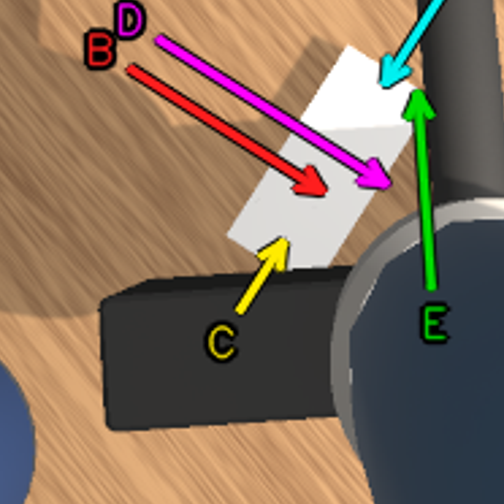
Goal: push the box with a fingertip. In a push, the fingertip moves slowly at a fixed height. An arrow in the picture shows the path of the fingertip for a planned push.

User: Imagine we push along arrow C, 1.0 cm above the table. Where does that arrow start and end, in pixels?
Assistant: From [240, 310] to [282, 243]

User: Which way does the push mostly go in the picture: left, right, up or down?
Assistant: up

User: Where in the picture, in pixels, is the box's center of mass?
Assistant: [330, 167]

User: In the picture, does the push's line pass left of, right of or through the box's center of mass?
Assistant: Through it

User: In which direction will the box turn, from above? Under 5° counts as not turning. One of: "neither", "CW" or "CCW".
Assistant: neither
